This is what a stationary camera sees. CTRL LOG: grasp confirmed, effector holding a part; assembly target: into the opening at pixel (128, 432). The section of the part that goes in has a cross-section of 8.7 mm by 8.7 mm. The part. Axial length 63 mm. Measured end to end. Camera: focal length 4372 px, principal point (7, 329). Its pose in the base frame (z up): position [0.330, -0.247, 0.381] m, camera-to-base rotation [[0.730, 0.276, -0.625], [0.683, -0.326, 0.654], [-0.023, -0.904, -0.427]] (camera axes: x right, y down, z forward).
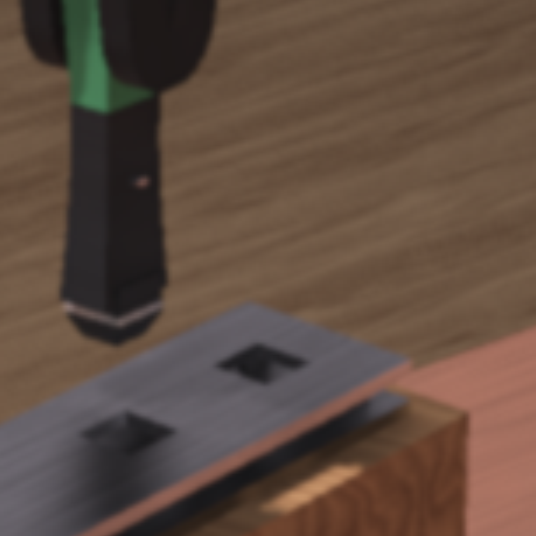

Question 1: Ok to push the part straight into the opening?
Not yet. Tilt the part's top 3° to the near side, pivoting on its tip. Roll it 2° clockwise, as seen from its top. Shift the part 1.7 mm right and 14.0 mm to the near side. Then push it straight in.

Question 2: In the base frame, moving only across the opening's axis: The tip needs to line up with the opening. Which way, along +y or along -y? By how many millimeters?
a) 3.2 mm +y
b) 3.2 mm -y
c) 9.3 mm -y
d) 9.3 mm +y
c

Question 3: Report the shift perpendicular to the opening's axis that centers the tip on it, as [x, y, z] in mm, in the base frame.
[10.6, -9.3, 0.0]

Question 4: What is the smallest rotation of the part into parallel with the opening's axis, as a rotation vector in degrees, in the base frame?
[3, 1, 0]
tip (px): (113, 335)
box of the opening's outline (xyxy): [76, 409, 179, 455]
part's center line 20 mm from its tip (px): (114, 187)
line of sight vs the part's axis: 68°
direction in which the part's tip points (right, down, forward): [0.00, 0.93, 0.37]
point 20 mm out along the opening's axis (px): (126, 286)

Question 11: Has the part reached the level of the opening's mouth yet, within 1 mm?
no
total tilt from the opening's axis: 4°
